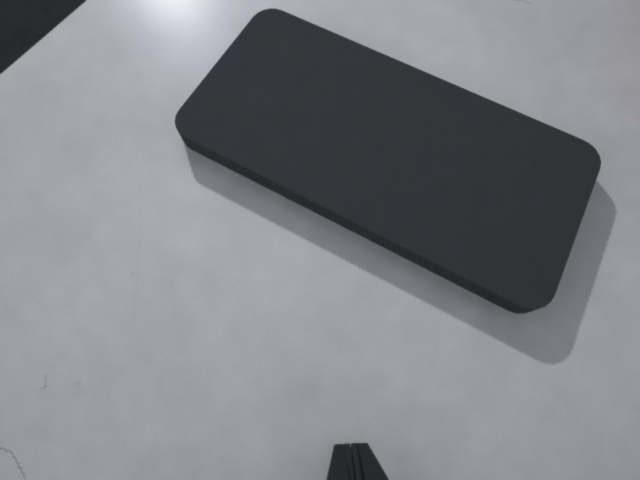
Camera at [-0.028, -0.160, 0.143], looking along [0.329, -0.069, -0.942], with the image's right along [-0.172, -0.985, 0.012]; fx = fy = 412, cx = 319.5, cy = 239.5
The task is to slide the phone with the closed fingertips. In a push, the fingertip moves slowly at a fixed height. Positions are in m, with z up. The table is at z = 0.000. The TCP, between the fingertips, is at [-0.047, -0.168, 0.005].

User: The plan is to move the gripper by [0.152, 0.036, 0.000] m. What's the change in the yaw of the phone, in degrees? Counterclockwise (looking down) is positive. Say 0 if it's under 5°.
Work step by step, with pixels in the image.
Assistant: The push goes from [350, 448] to [194, 65].
In the image, it goes mostly up.
The center of mass is at [383, 145].
The push's line passes left of the center of mass.
Pushing up, left of the center of mass, turns it clockwise.
Answer: -17
